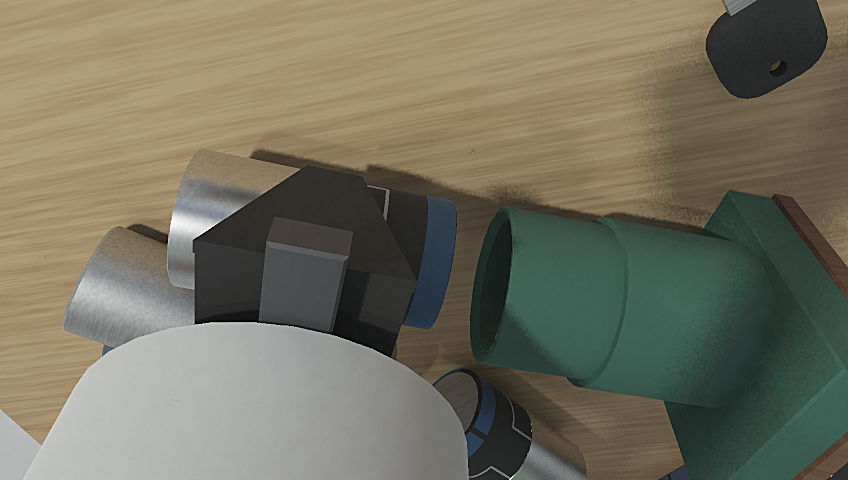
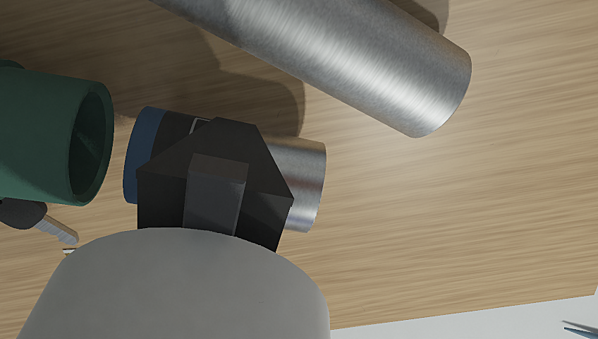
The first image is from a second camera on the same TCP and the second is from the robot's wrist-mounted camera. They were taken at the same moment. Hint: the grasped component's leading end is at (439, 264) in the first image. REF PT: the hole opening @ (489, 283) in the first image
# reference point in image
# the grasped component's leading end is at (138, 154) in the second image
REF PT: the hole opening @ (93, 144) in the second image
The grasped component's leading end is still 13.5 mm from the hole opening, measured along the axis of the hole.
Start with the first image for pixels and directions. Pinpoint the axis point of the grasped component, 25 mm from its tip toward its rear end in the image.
(341, 246)
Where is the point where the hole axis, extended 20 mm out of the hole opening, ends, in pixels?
(412, 270)
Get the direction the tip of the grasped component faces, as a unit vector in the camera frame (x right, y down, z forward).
[0.97, 0.19, 0.16]
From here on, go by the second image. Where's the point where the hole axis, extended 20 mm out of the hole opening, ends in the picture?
(157, 154)
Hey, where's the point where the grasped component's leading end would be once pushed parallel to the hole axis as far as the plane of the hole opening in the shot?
(96, 148)
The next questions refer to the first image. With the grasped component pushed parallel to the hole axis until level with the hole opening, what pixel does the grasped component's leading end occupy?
(491, 273)
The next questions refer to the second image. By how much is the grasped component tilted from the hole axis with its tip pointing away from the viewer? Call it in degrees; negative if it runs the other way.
0
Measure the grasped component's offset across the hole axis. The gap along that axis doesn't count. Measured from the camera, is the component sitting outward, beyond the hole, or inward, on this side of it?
Outward
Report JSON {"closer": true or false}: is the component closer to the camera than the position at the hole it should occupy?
{"closer": false}
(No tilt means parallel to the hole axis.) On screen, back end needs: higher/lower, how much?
Higher, 3°
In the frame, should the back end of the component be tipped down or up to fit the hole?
up
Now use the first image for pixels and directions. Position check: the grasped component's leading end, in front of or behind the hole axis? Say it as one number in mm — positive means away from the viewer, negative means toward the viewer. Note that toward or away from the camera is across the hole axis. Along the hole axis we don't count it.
-0.6
